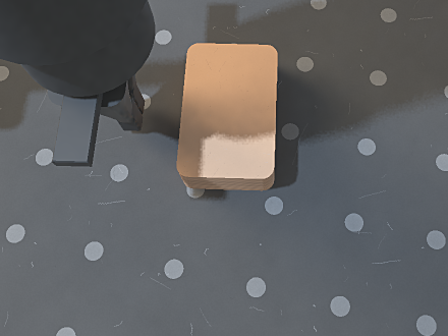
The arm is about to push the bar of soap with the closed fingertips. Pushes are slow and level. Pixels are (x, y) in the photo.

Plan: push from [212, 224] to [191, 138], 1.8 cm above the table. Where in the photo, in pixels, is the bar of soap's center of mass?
[230, 115]

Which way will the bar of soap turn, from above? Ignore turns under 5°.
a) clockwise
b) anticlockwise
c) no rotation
a
